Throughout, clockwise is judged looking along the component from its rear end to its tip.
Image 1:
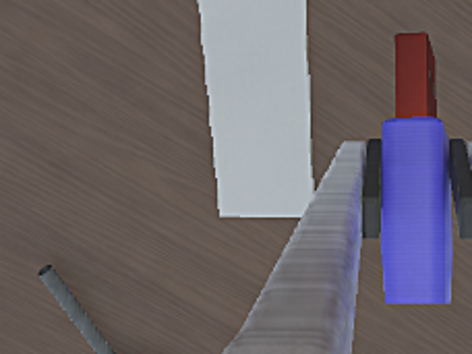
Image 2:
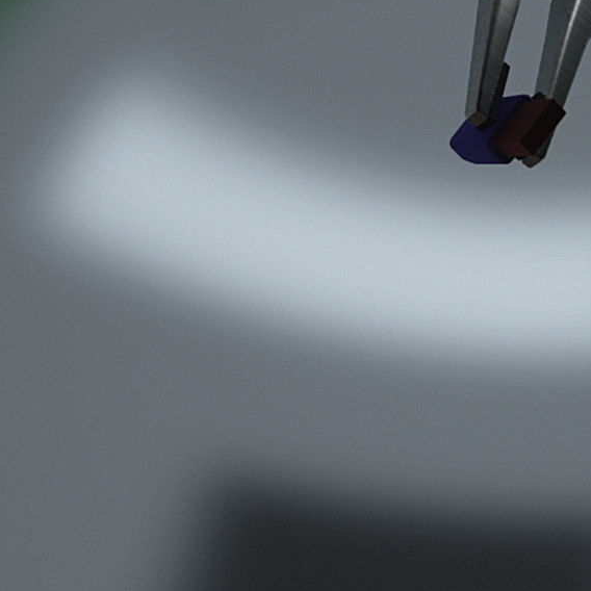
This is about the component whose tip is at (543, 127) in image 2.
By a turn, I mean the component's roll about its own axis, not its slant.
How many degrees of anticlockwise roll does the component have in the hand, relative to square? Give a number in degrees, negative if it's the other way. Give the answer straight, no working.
+8
